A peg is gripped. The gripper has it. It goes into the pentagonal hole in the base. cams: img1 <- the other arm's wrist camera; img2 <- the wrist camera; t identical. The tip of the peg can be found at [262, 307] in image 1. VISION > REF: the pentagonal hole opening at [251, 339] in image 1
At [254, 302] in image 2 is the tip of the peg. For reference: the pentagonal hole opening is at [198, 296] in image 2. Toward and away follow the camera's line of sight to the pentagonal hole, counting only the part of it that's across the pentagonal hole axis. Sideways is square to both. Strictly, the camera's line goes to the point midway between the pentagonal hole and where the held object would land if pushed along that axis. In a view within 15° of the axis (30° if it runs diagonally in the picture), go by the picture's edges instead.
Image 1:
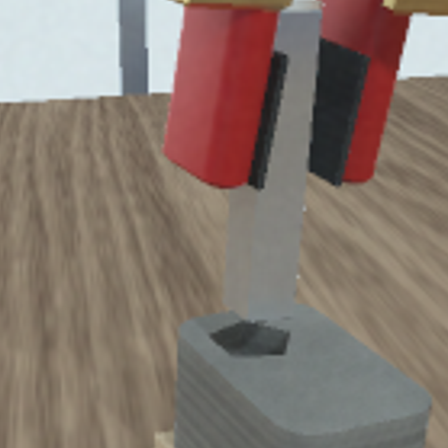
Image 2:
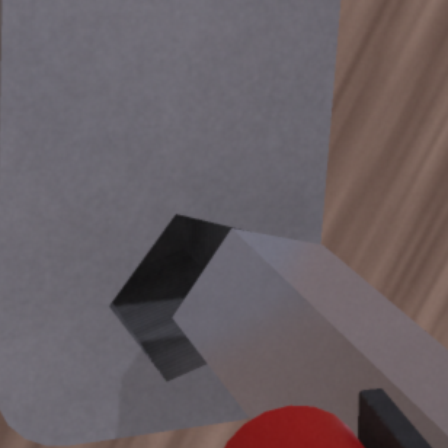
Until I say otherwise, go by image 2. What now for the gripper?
Roll the peg 3 degrees clockwise, as seen from its tail end. Shift the peg 3 mm left and 3 mm away from the camera. Then push it straight in.
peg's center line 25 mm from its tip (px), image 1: [271, 182]
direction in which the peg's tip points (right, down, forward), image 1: [0.02, 0.86, 0.50]
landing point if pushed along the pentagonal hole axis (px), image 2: [208, 253]
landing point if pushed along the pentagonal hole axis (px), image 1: [258, 349]
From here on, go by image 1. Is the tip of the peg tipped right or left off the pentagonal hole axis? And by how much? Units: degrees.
0 degrees
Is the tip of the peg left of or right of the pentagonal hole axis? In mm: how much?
2 mm right
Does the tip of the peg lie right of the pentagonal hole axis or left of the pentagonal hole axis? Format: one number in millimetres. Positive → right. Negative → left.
2
